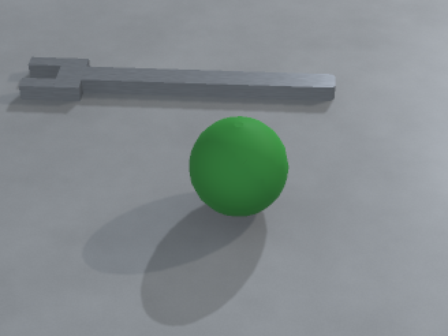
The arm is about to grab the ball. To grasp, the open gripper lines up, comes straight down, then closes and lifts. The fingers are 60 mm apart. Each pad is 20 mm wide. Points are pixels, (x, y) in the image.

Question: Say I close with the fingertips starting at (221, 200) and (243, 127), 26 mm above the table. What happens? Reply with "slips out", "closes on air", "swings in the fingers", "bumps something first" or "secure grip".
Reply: secure grip
